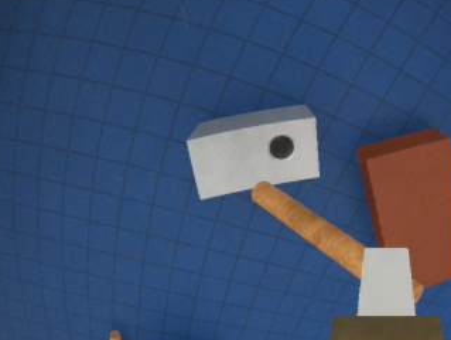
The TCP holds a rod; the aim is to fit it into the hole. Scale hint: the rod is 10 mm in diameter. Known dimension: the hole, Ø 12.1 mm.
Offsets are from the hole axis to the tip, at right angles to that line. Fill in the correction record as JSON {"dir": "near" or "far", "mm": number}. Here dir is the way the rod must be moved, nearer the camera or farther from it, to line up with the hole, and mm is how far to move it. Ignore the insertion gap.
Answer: {"dir": "near", "mm": 10.1}
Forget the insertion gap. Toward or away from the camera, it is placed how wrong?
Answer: Too far away from the camera
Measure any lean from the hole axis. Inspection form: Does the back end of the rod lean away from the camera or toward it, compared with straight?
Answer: The back end leans 10° away from the camera.
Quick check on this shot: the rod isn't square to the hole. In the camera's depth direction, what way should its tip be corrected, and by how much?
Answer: Away from the camera, 10°
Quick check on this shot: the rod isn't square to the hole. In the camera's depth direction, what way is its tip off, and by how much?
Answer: Toward the camera, 10°
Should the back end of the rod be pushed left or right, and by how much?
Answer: Left, 31°
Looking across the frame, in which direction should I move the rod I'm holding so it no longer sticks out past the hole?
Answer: To the right.
